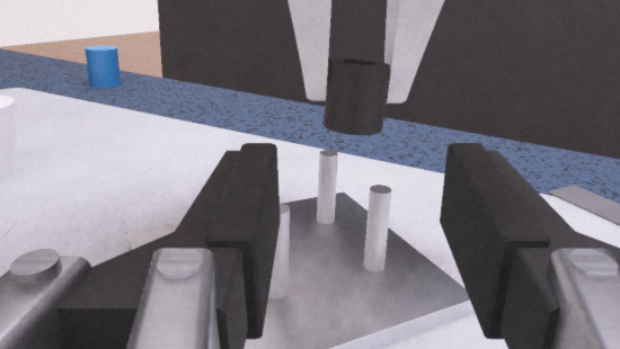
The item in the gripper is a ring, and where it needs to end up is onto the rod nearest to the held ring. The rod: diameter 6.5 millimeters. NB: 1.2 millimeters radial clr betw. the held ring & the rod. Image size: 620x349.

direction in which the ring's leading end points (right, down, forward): [-0.08, 0.96, 0.28]
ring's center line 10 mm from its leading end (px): (356, 93)
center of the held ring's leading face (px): (352, 127)
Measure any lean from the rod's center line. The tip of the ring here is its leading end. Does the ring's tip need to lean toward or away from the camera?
It needs to lean away from the camera.
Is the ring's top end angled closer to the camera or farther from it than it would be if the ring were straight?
It's angled farther from the camera.
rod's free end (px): (380, 189)
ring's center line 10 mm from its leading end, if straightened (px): (354, 93)
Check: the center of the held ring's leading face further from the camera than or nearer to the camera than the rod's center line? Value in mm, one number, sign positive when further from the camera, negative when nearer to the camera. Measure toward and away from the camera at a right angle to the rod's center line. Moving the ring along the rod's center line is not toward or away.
1.1
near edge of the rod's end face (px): (380, 193)
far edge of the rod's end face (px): (380, 184)
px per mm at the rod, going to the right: 3.4
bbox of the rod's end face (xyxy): [369, 184, 391, 193]
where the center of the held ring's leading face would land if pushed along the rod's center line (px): (348, 185)
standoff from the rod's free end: 18.0 mm
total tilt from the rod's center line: 3 deg
